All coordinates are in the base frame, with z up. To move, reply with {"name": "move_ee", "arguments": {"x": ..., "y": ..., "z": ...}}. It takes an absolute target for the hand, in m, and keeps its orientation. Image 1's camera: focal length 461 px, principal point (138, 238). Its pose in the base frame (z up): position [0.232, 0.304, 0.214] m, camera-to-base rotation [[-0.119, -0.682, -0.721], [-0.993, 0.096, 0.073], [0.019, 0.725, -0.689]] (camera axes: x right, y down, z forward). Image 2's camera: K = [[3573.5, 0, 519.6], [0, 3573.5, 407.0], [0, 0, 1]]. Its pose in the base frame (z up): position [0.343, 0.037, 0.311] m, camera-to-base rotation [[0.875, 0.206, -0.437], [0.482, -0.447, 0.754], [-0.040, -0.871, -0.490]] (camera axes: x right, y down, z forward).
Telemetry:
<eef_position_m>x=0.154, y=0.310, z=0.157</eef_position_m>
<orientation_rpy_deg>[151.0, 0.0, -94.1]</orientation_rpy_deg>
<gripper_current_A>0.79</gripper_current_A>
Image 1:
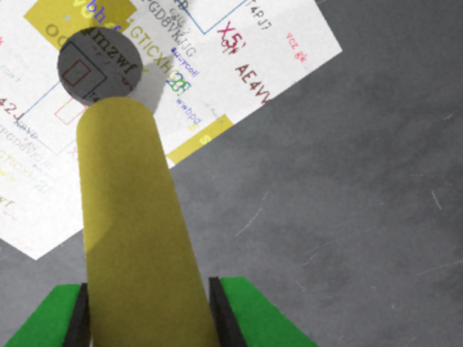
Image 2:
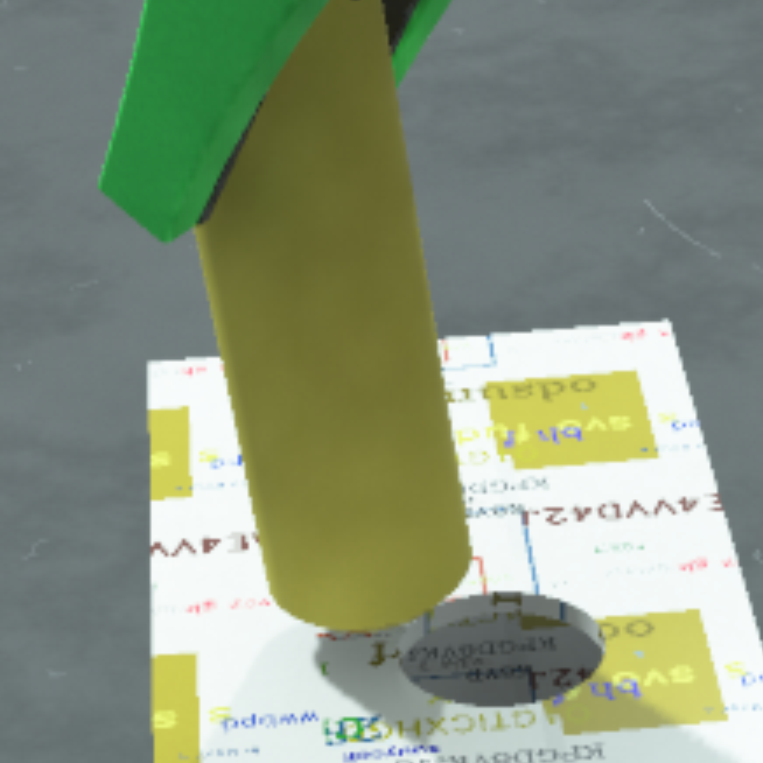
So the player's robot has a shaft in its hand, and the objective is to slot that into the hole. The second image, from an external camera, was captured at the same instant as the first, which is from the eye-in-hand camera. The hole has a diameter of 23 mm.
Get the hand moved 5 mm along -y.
{"name": "move_ee", "arguments": {"x": 0.154, "y": 0.305, "z": 0.157}}
